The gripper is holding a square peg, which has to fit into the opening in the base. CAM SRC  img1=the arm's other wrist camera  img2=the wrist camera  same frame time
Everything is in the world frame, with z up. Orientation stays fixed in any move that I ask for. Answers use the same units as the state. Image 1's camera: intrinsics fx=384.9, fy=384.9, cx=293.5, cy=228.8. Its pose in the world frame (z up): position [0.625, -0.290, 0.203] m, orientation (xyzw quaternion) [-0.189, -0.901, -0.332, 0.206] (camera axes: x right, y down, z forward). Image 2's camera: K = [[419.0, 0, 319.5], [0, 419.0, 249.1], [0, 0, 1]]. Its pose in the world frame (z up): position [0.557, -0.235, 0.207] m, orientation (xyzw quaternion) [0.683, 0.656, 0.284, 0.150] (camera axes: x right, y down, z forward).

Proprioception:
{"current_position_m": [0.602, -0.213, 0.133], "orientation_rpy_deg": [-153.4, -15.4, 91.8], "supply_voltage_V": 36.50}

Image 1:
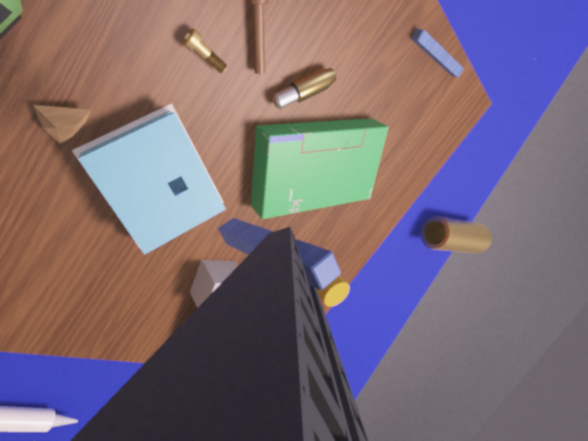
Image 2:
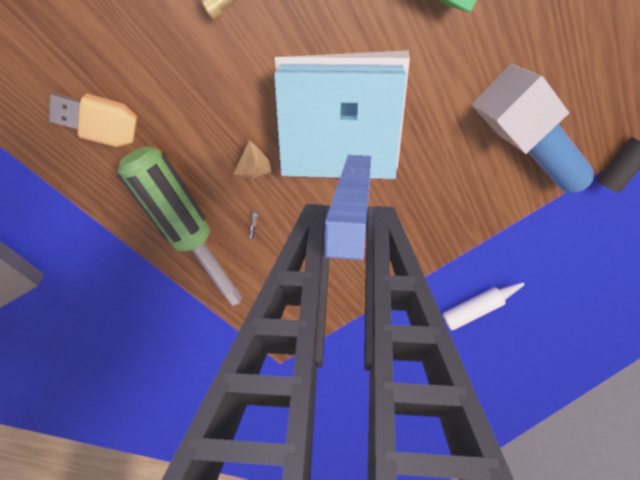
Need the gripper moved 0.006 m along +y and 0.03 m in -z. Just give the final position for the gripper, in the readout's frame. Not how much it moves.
[0.602, -0.207, 0.103]
